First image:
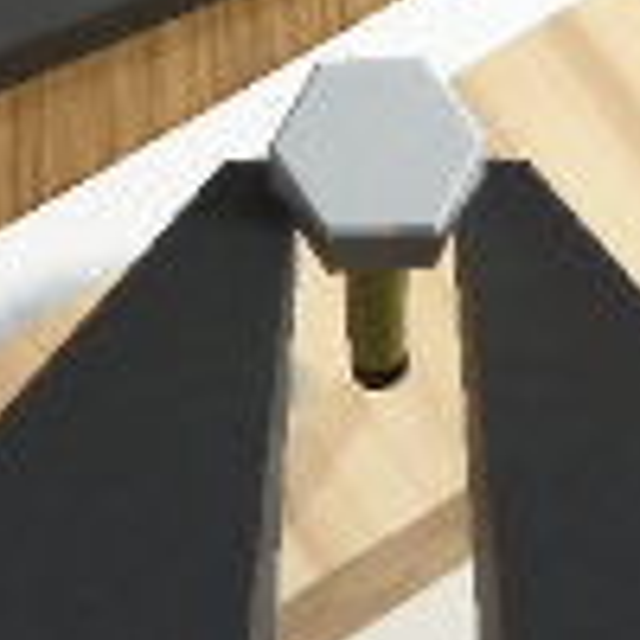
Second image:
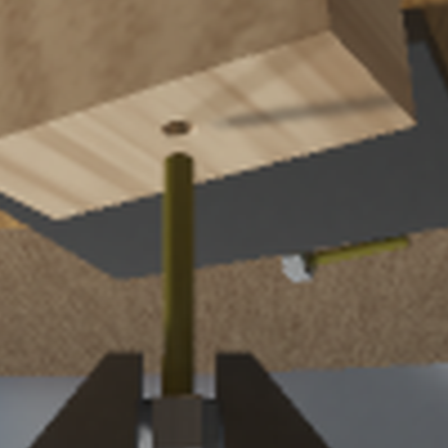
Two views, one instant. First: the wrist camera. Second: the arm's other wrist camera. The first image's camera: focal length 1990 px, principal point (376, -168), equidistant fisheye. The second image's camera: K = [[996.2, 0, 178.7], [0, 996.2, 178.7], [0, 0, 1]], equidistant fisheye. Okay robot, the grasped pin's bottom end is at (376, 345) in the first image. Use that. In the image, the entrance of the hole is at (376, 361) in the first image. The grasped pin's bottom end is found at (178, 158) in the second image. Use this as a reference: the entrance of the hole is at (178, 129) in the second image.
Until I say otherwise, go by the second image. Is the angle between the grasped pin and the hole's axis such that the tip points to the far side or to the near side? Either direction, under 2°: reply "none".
none
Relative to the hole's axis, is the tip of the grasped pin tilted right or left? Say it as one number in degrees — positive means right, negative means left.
0
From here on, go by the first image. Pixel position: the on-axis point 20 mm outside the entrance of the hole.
(377, 295)
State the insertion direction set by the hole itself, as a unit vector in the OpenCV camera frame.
[0.00, 0.51, 0.86]
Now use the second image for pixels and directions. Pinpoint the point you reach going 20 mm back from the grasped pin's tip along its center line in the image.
(179, 273)
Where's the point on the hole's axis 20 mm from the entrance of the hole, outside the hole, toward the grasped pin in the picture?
(178, 242)
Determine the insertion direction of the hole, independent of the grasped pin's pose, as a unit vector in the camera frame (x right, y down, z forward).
[0.00, -0.91, 0.41]
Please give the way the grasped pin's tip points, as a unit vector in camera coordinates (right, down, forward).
[0.00, -0.91, 0.42]
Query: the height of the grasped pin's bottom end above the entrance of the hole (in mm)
5.3
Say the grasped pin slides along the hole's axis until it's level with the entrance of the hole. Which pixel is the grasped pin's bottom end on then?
(178, 129)
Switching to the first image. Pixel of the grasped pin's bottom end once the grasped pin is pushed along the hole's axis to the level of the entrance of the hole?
(376, 361)
